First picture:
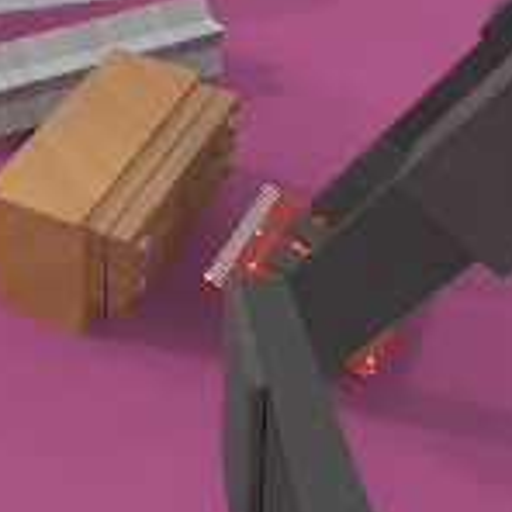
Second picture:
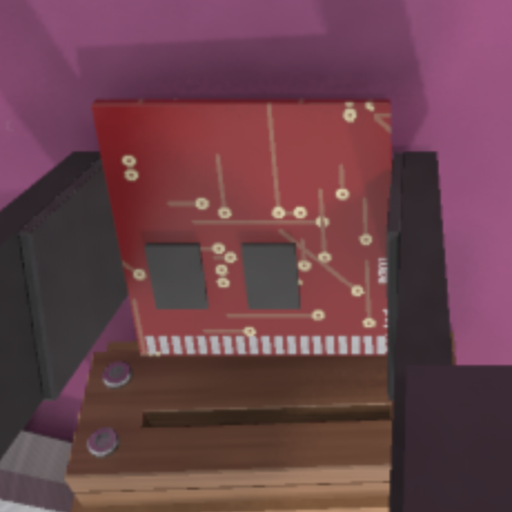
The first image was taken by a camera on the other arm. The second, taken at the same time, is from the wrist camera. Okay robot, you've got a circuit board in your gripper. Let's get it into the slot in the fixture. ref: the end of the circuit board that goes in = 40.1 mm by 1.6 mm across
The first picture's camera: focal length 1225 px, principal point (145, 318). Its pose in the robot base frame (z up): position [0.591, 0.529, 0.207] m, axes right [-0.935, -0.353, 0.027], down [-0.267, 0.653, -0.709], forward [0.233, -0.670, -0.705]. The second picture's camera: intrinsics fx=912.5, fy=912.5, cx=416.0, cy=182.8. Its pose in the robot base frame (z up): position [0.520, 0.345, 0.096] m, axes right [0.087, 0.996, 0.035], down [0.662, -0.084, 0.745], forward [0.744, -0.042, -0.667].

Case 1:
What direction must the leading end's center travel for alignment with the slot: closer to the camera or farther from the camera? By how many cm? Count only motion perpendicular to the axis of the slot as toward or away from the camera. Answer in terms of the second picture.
0.31 cm closer
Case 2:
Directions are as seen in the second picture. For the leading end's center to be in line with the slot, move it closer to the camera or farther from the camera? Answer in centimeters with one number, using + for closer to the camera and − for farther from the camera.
0.31
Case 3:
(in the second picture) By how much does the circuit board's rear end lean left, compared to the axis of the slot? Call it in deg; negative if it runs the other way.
-6
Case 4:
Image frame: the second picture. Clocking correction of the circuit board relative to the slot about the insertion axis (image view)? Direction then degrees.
CCW 2 deg
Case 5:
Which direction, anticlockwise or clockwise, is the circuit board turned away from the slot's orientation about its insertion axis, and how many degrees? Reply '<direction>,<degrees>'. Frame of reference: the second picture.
clockwise,2
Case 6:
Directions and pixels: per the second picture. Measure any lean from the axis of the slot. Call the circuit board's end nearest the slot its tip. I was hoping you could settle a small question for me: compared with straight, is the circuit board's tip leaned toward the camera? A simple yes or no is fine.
Yes
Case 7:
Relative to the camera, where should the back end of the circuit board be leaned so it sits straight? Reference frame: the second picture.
Toward the camera
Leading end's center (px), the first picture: (235, 229)
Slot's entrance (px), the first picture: (186, 196)
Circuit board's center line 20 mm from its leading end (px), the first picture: (307, 274)
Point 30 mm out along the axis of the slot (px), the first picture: (304, 234)
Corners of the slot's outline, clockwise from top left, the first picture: (220, 145), (220, 154), (148, 252), (149, 242)
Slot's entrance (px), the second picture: (267, 415)
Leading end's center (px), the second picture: (268, 352)
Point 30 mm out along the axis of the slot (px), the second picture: (241, 314)
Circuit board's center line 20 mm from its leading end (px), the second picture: (257, 248)
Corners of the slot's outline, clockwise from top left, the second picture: (144, 411), (390, 403), (391, 419), (141, 427)
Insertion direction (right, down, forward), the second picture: [0.00, 0.67, 0.75]
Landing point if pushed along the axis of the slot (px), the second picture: (278, 395)
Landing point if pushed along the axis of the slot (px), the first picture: (182, 212)
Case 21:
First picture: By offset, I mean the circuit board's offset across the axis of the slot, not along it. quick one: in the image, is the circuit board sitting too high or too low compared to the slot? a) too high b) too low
b
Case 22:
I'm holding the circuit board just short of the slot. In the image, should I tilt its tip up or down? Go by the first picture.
Down
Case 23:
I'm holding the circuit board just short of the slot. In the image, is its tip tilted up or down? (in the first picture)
Up
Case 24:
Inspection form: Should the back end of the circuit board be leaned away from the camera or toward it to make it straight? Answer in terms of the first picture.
The back end should be leaned 12° toward the camera.
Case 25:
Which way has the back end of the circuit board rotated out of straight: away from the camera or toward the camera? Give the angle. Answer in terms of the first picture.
Away from the camera, 12°
